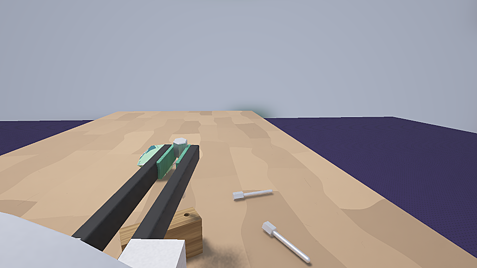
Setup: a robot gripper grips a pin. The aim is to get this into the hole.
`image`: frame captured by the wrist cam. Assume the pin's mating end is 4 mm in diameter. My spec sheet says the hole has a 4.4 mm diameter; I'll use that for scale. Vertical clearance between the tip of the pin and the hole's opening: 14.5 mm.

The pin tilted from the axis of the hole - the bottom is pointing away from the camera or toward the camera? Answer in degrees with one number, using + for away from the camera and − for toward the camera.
13
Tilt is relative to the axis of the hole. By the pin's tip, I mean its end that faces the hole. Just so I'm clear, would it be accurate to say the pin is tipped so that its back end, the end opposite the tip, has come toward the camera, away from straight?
Yes
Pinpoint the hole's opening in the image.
[186, 214]
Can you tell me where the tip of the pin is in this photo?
[182, 197]
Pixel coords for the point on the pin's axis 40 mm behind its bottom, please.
[180, 151]
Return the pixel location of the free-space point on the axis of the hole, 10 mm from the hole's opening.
[186, 203]
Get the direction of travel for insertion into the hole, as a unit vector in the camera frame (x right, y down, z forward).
[-0.01, 0.97, 0.24]
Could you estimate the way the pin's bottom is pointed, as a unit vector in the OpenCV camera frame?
[-0.08, 0.90, 0.44]
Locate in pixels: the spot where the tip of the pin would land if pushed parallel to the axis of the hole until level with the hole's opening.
[183, 214]
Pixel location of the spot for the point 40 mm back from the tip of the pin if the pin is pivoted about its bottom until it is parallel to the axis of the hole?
[180, 146]
